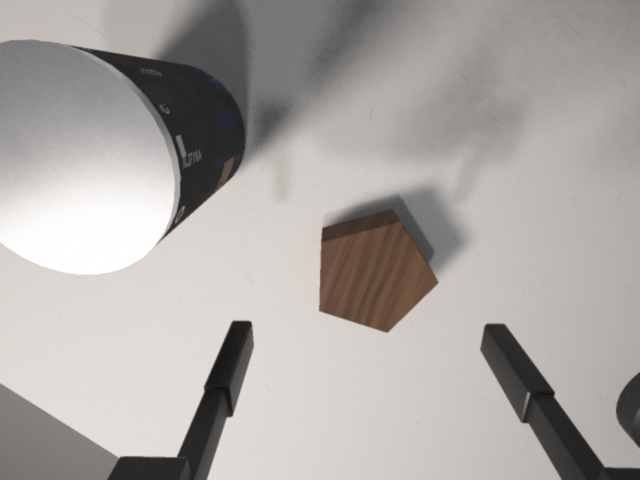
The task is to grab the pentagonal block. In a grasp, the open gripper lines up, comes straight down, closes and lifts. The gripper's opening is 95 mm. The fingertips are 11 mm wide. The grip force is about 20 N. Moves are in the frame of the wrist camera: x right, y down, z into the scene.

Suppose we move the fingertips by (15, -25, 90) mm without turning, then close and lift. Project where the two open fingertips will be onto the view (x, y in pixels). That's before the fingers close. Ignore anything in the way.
(300, 262) and (445, 263)

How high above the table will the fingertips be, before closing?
3 mm

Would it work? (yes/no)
yes
